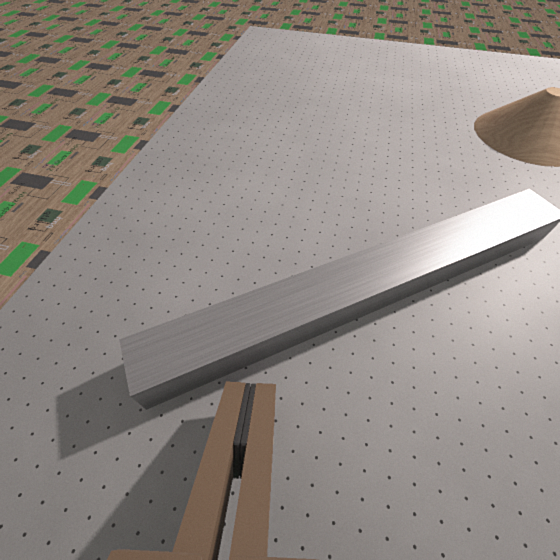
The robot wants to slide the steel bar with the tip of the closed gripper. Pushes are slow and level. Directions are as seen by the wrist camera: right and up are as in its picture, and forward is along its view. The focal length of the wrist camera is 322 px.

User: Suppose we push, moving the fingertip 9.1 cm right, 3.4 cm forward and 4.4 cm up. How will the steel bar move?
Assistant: It slides along with almost no turn.
